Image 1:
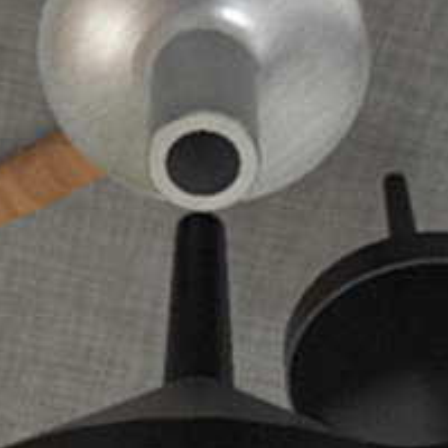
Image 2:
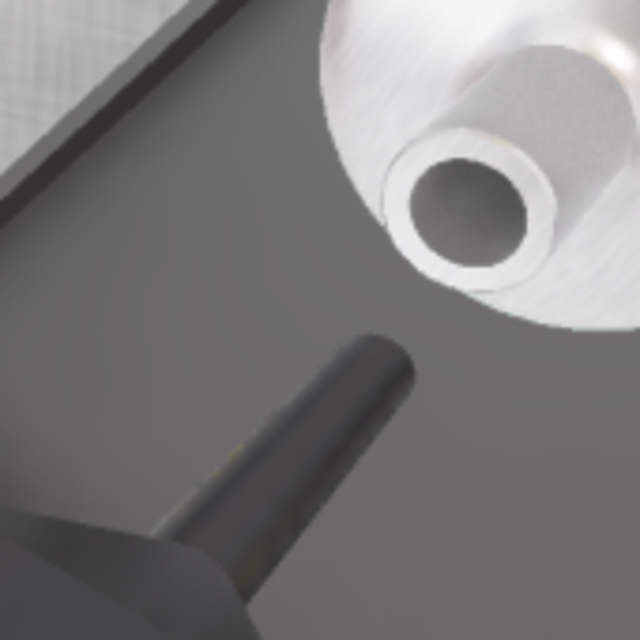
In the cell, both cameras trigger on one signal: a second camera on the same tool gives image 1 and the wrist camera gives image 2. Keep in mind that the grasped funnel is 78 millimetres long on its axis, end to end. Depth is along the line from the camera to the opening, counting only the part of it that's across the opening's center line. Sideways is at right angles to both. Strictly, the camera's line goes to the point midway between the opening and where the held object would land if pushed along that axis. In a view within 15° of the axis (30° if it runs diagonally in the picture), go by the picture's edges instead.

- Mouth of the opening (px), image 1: (203,163)
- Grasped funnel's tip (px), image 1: (200,232)
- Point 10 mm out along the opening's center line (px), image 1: (202,206)
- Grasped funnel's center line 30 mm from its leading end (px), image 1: (198,399)
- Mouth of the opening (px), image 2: (468,213)
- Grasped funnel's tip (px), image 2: (375,370)
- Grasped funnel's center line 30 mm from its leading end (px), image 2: (182,587)
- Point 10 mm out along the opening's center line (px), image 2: (422,262)
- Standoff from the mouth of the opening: 21.5 mm
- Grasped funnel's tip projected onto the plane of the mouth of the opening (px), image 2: (477,255)
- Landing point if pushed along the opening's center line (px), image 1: (201,137)

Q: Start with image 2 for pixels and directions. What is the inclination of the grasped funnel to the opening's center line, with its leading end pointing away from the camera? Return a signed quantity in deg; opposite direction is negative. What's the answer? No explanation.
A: 0

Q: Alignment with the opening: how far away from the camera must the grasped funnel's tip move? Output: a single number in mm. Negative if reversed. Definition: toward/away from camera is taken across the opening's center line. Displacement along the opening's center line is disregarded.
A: -2.5

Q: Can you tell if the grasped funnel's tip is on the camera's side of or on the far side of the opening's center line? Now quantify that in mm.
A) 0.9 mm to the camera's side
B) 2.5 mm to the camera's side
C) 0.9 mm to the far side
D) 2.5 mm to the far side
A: D

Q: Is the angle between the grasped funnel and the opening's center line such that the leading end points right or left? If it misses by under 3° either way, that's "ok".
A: ok
